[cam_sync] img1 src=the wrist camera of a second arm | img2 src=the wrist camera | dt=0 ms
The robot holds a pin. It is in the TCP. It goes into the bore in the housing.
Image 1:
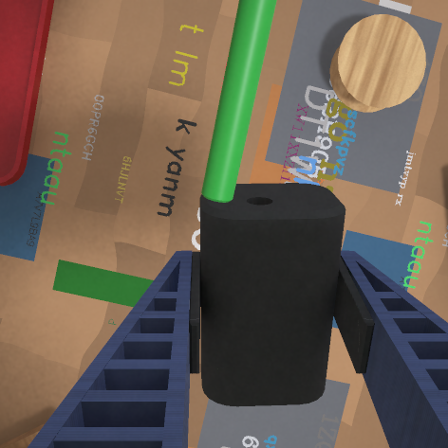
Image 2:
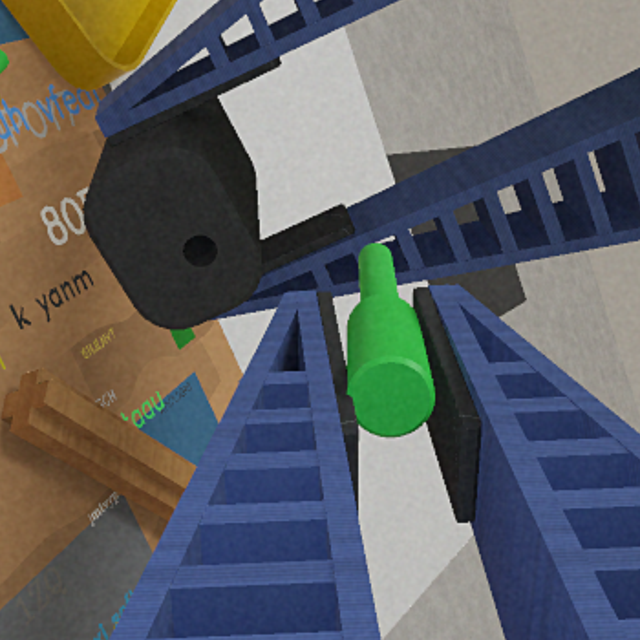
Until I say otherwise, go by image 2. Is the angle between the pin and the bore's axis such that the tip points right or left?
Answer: right
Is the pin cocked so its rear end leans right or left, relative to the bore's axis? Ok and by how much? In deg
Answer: left, 5°
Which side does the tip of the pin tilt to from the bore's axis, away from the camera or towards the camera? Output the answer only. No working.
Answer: away
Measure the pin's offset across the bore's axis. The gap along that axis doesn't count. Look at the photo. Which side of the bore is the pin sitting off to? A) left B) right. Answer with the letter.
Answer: B
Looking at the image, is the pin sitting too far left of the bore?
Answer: No
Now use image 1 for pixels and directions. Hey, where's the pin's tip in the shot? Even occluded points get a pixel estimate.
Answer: [216, 198]
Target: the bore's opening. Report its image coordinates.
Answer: [259, 200]
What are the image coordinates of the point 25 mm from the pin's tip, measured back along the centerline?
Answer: [252, 25]
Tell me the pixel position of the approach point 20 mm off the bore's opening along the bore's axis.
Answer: [264, 99]
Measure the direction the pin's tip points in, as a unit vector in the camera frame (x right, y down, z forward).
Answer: [-0.19, 0.89, 0.41]
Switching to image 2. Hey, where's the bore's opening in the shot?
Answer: [200, 251]
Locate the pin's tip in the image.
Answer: [375, 258]
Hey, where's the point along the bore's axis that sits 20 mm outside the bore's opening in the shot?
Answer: [196, 304]
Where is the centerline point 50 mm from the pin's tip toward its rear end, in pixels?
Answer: [387, 365]
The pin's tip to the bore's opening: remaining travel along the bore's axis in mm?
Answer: 8.2 mm
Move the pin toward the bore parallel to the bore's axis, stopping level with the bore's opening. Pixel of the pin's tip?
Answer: [368, 238]
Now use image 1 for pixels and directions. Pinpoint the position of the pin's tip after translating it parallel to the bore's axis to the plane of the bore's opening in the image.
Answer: [216, 246]
